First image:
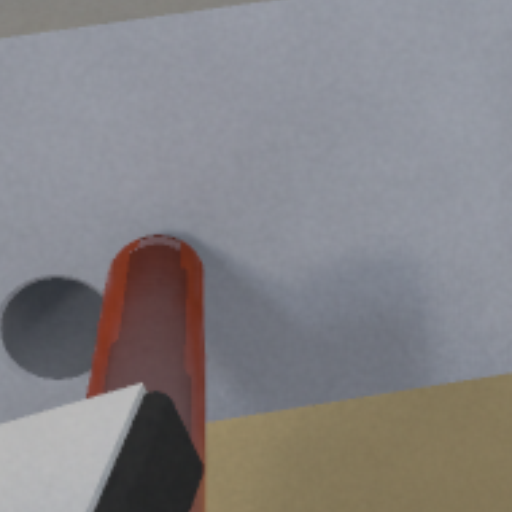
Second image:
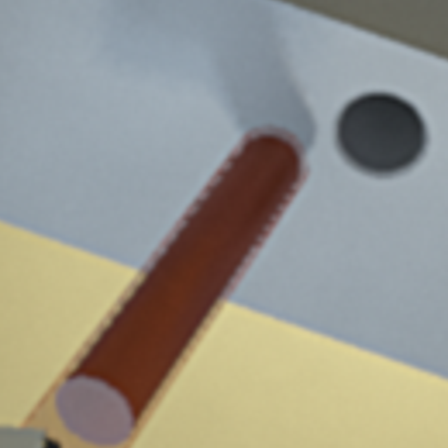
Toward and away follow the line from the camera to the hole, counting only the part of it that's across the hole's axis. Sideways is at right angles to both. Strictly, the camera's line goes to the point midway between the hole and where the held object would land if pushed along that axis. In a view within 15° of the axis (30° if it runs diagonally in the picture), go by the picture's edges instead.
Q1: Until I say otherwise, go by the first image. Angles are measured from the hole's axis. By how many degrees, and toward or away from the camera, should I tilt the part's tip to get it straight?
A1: 9 degrees, toward the camera.
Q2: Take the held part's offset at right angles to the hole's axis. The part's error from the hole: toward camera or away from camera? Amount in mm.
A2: Toward camera, 11.1 mm.
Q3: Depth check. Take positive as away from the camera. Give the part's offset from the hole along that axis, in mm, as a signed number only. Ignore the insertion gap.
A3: -11.1
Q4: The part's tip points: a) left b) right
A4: a
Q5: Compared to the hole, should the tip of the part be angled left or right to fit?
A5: Right.
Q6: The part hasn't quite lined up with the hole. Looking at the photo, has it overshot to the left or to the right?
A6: It has overshot to the right.
